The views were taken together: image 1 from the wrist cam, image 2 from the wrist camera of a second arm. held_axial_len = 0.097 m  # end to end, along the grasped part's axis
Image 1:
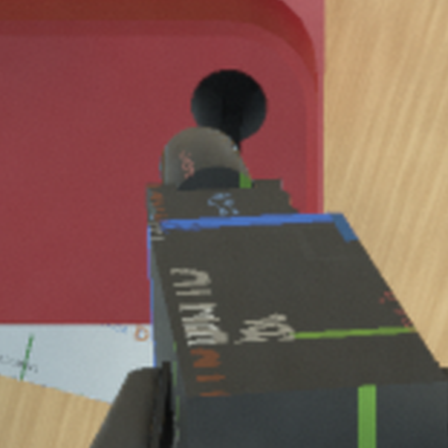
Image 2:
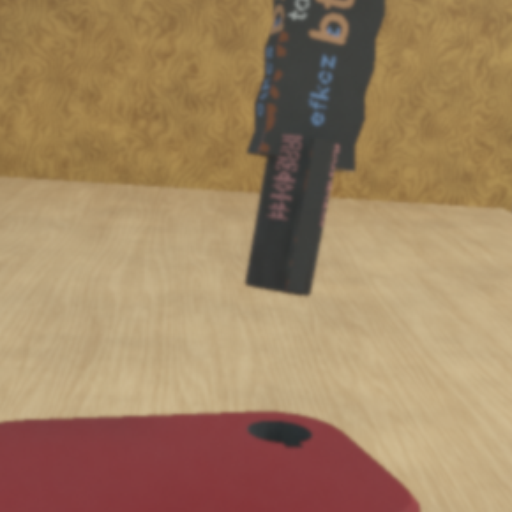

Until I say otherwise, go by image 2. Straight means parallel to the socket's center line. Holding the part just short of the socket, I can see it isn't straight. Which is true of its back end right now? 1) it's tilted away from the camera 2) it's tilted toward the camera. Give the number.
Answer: 1

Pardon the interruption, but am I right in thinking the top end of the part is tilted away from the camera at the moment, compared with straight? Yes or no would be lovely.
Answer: Yes

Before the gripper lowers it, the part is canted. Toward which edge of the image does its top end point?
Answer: Right

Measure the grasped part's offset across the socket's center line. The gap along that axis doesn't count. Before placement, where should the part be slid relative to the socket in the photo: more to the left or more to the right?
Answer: It should be slid more to the right.

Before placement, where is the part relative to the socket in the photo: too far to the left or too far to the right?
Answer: It's too far to the left.

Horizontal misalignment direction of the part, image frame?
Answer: left

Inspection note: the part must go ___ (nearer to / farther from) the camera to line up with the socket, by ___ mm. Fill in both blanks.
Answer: Farther from, 1.0 mm

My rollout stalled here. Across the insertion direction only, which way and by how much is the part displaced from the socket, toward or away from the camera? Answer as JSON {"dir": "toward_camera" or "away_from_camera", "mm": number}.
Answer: {"dir": "toward_camera", "mm": 1.0}

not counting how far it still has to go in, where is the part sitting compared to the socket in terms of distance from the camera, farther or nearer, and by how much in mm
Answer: nearer, 1.0 mm
